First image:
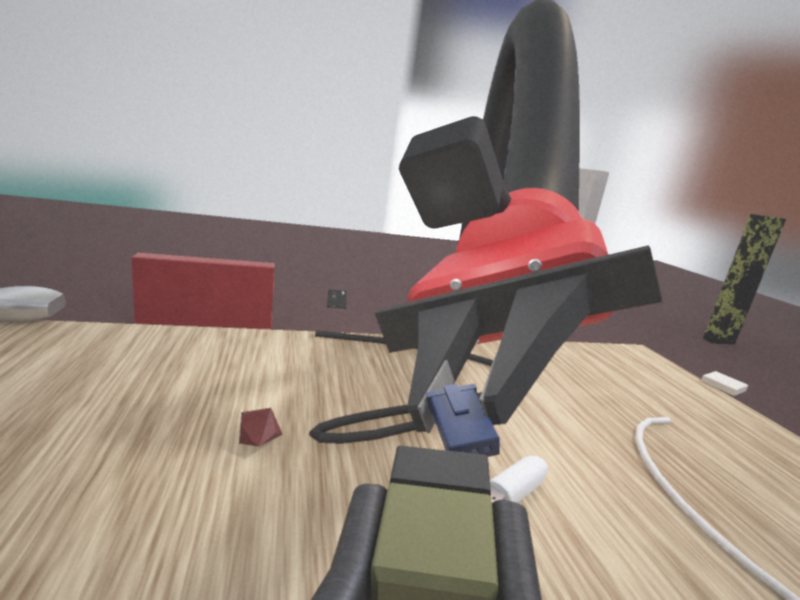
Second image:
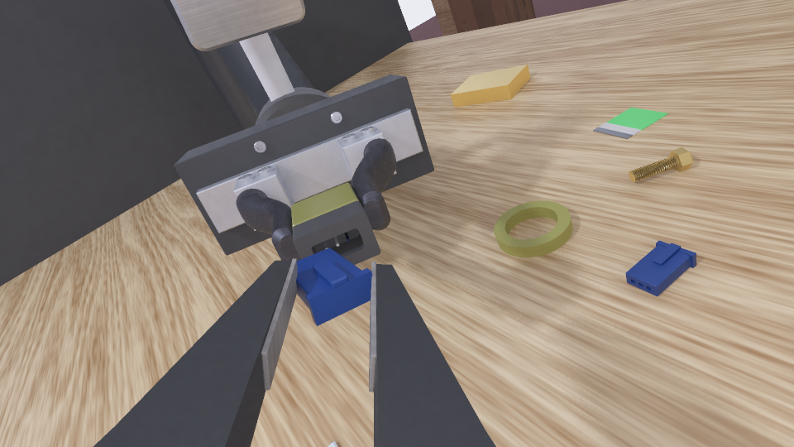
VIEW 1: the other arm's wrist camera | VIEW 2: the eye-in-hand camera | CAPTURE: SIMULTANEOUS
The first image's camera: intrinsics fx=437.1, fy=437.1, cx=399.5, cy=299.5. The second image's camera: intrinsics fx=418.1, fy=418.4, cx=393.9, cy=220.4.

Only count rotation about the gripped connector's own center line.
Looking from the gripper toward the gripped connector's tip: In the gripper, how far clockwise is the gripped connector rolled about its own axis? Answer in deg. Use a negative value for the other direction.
-18
